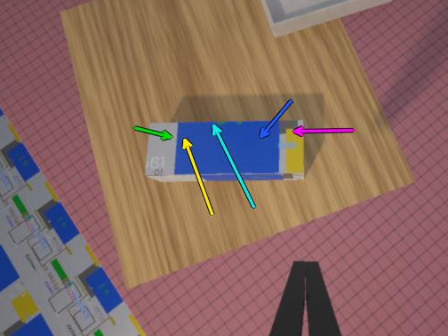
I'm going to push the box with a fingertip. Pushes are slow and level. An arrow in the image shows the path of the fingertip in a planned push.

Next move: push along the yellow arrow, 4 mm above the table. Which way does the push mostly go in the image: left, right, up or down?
up

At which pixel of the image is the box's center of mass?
(229, 152)

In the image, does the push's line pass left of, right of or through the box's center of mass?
Left of it

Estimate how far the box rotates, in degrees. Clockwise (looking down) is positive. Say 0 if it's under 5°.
32
